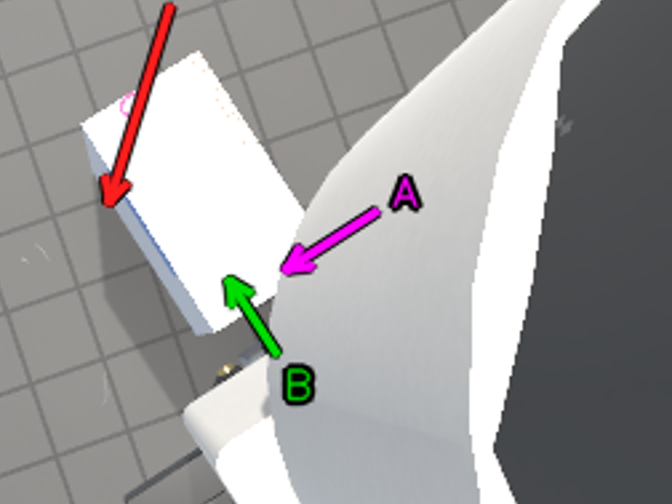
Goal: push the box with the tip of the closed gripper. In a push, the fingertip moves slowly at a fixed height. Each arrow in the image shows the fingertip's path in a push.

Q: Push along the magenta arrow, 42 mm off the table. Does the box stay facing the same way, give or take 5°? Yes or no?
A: No
